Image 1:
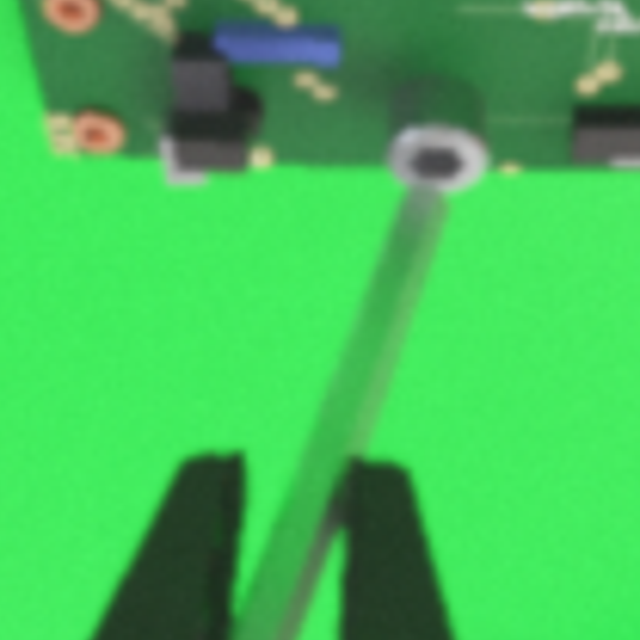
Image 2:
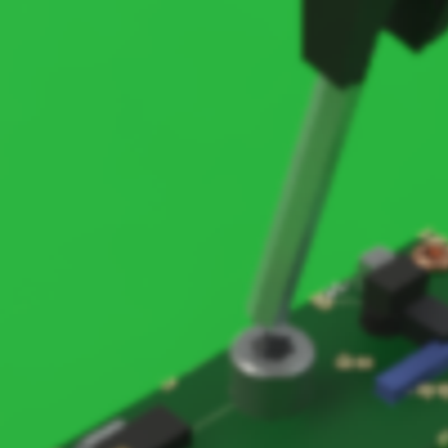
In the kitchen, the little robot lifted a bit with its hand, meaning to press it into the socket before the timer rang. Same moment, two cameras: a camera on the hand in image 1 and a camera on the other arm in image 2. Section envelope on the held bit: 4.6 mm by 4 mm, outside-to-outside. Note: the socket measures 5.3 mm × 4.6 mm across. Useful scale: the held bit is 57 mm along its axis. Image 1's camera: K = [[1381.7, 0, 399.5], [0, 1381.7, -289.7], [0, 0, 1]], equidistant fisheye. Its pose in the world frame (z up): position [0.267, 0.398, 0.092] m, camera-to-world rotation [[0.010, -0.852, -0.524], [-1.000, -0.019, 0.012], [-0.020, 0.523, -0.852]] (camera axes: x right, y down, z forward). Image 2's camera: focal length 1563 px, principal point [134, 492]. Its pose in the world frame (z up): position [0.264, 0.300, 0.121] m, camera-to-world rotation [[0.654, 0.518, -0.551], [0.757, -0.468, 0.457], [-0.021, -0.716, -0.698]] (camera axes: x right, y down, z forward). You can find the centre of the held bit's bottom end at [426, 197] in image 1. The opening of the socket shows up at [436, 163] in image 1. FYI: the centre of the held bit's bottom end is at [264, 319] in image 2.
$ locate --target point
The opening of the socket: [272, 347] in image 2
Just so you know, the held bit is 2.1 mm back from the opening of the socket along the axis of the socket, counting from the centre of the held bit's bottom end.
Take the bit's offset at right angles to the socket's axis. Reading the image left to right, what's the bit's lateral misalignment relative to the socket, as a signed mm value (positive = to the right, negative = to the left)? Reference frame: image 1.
-0.9 mm
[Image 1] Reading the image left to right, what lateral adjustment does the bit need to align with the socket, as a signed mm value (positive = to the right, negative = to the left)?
+0.9 mm
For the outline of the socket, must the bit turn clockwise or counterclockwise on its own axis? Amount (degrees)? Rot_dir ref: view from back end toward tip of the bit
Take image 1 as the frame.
Hard to tell from this view: somewhere between 16° clockwise and 13° counterclockwise. I'd look again from closer, or from another side.
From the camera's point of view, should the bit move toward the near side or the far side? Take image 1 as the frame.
Toward the near side.
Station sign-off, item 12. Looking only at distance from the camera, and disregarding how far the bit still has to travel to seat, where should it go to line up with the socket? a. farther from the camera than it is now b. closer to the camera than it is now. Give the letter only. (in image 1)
b
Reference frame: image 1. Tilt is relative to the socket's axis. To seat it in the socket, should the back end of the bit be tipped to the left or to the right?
right
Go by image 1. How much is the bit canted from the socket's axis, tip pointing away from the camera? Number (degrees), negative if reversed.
5
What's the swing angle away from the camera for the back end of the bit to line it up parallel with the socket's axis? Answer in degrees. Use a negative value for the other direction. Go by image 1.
5
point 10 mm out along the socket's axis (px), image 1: [436, 255]
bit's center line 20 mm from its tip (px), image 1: [362, 375]
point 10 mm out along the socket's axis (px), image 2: [276, 271]
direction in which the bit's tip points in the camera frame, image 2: [-0.21, 0.76, 0.61]
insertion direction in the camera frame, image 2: [0.02, 0.72, 0.70]
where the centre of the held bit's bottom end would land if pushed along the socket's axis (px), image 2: [264, 334]
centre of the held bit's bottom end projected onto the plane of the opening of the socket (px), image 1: [426, 179]
